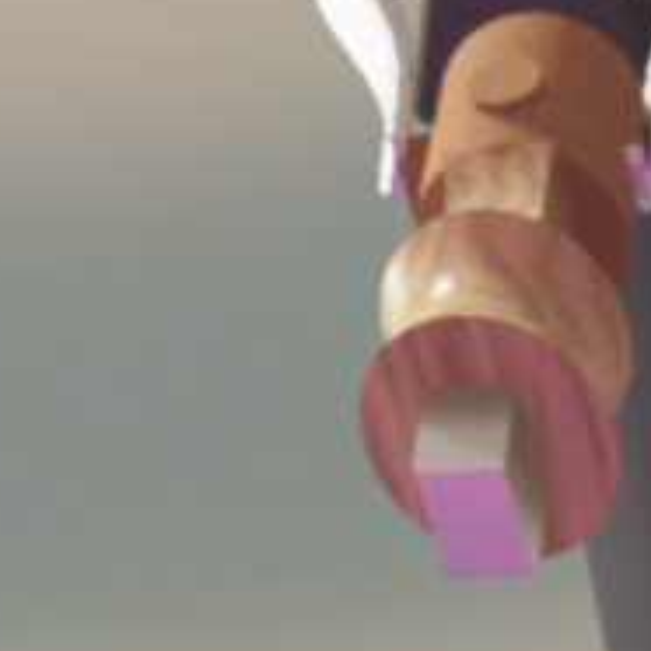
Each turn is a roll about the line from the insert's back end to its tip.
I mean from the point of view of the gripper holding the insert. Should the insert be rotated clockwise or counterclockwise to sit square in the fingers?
Counterclockwise
